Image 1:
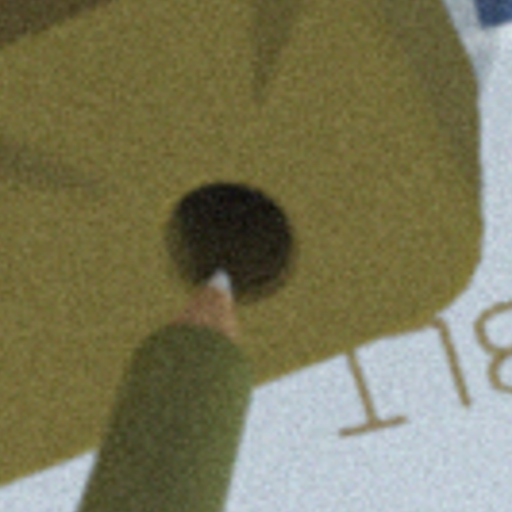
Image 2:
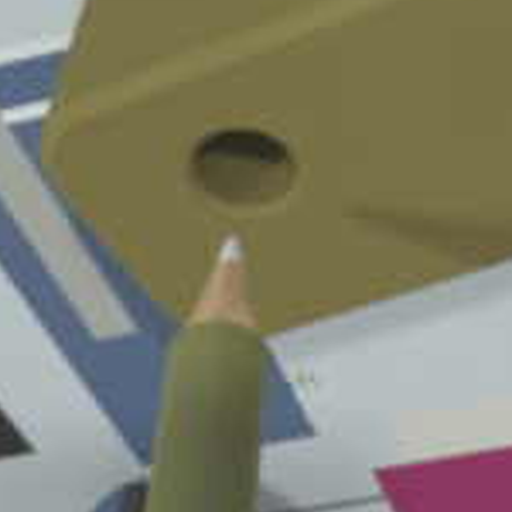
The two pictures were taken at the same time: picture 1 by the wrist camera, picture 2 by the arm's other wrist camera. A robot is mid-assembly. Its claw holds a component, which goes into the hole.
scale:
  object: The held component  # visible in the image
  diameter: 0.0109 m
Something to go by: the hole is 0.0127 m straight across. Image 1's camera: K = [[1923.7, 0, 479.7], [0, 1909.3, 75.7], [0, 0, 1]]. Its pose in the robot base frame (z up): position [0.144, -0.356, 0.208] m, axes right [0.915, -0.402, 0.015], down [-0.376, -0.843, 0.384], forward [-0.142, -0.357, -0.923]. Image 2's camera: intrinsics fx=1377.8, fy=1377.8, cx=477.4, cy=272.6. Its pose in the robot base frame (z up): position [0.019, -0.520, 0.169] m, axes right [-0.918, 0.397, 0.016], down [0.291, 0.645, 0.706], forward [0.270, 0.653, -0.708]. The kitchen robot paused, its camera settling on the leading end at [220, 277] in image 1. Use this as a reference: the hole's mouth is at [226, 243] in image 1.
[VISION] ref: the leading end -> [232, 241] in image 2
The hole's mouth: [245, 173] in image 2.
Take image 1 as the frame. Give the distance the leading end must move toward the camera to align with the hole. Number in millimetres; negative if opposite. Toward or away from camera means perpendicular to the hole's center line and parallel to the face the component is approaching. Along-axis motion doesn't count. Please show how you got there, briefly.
Image 1: leading end at [220, 277], hole at [226, 243]
Image 2: leading end at [232, 241], hole at [245, 173]
Let g be the gap along the axis, d the offset away from image 1's camera, and s the offset to the right in image 1
s ≈ 0.2 mm
In image 1 it looks 3.3 mm out along the axis: 0.47 g + 0.88 d = 3.3
In image 2 it looks 8.2 mm out along the axis: 0.66 g - 0.75 d - 0.02 s = 8.2
Solving: g = 10.4 mm, d = -1.8 mm
So: -1.8
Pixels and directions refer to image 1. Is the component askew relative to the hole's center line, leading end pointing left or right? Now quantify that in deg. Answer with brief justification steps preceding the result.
Leading end at [220, 277]
30 mm back along its center line: [167, 458]
If it were straight, that would be at [178, 459]
The difference has a component of 11.3 px left
At about 12.72 px/mm, that's 11.3 / 12.72 = 0.9 mm
Its rear end leans asin(0.9 / 30) = 2° that way, so its leading end points right
So: Right, 2 degrees
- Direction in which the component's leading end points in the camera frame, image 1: [0.02, -0.38, 0.92]
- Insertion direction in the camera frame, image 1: [-0.01, -0.38, 0.92]
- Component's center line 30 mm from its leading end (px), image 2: [209, 440]
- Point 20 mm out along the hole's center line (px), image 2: [226, 289]
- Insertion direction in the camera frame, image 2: [-0.02, -0.71, 0.71]
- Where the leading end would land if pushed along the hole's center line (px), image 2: [241, 184]
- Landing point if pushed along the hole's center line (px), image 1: [232, 227]
